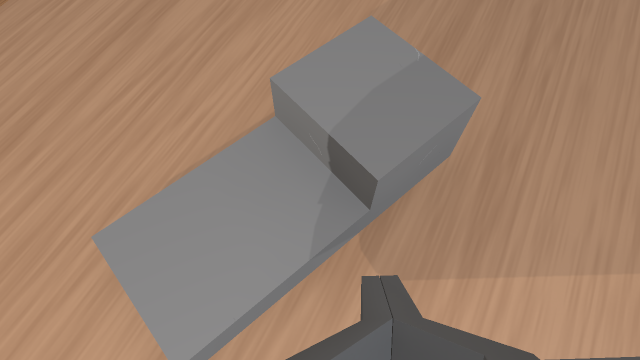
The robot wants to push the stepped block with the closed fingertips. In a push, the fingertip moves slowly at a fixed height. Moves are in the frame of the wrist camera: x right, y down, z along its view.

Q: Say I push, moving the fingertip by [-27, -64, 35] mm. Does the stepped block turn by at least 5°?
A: No.

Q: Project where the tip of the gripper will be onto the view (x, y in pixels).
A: [290, 105]
